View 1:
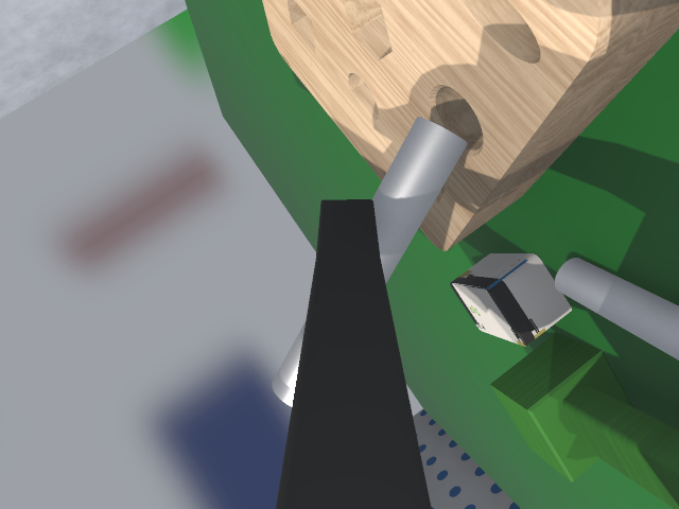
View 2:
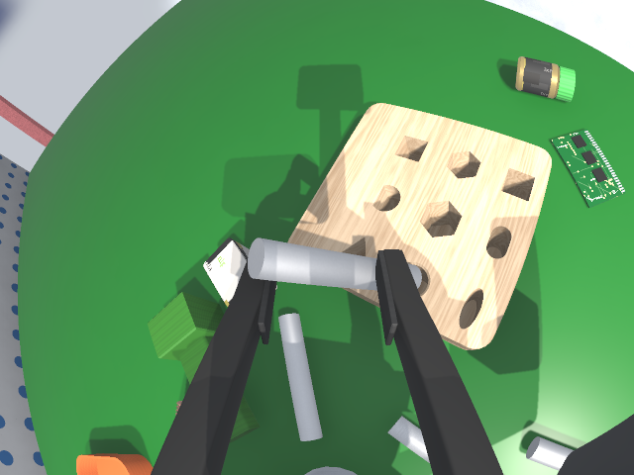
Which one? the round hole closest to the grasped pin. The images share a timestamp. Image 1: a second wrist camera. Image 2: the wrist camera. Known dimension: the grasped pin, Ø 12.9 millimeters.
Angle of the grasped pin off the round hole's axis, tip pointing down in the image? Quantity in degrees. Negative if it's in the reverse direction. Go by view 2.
-4

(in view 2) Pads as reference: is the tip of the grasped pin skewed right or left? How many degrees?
54 degrees right

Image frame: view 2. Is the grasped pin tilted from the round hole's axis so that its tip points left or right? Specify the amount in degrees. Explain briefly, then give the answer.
Tip at (410, 278)
50 mm back along its center line: (321, 267)
If it were straight, that would be at (394, 239)
The difference has a component of 80.8 px left
At about 2.95 px/mm, that's 80.8 / 2.95 = 27.4 mm
Its rear end leans asin(27.4 / 50) = 33° that way, so its tip points right
So: 33 degrees right
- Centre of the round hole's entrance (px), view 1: (455, 121)
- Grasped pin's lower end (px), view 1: (442, 130)
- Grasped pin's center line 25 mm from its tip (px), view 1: (387, 227)
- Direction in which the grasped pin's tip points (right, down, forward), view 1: [0.46, -0.85, -0.24]
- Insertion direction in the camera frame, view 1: [0.81, -0.57, 0.12]
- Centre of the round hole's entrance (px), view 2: (411, 280)
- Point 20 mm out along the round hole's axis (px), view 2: (406, 269)
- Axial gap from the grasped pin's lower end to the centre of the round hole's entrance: 3.7 mm
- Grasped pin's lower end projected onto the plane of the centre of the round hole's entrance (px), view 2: (411, 280)
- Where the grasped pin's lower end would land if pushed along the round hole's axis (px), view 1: (455, 121)

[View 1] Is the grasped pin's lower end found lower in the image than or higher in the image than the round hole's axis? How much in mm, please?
0.0 mm
